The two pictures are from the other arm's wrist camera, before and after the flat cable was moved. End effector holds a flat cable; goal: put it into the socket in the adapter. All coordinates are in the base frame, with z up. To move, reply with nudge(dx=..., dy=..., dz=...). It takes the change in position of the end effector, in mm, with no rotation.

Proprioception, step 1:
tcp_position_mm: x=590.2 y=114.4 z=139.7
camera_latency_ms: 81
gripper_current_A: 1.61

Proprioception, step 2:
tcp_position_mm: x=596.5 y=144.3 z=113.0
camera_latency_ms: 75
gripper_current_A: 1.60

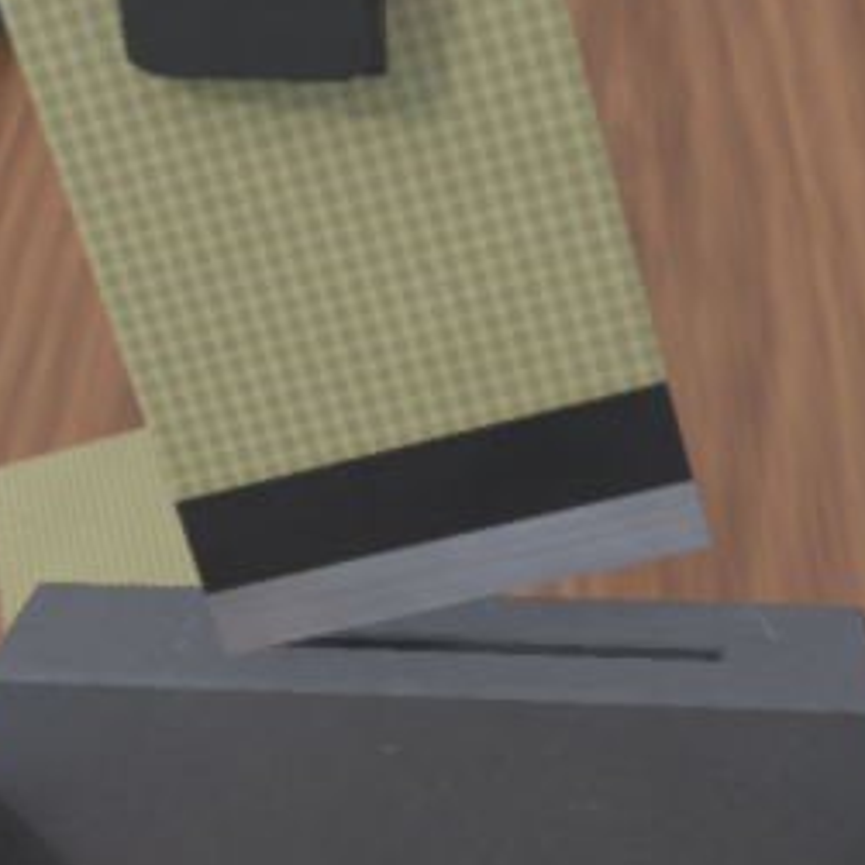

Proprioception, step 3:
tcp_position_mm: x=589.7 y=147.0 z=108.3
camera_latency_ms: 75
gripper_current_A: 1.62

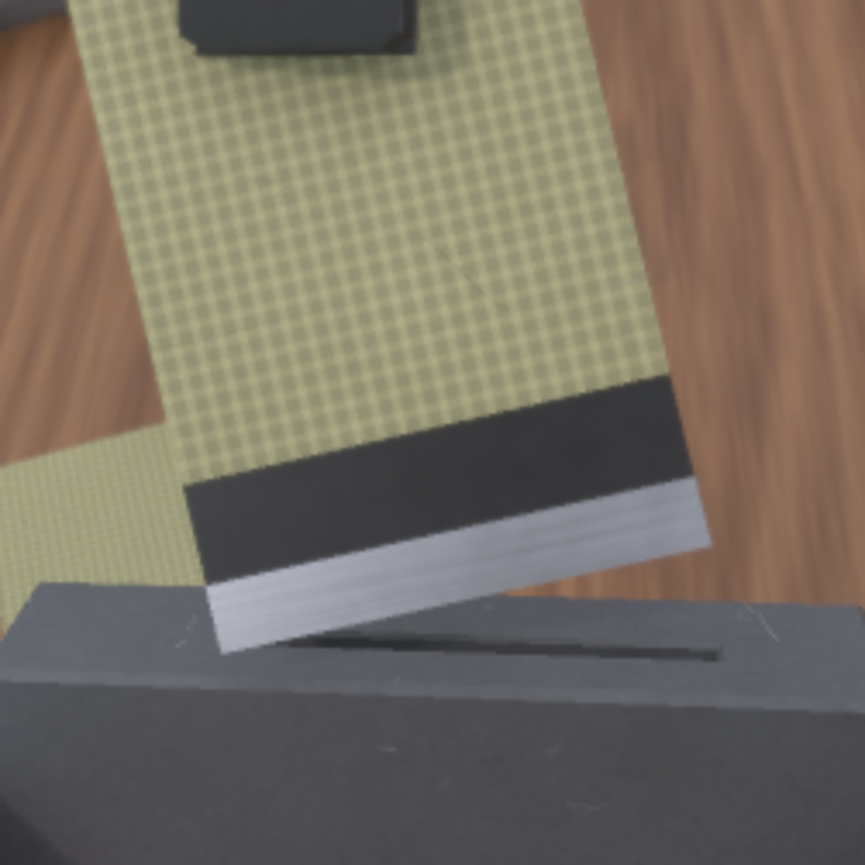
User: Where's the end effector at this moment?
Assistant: x=589.7 y=147.0 z=108.3
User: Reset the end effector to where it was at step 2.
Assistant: nudge(dx=6.8, dy=-2.7, dz=4.7)
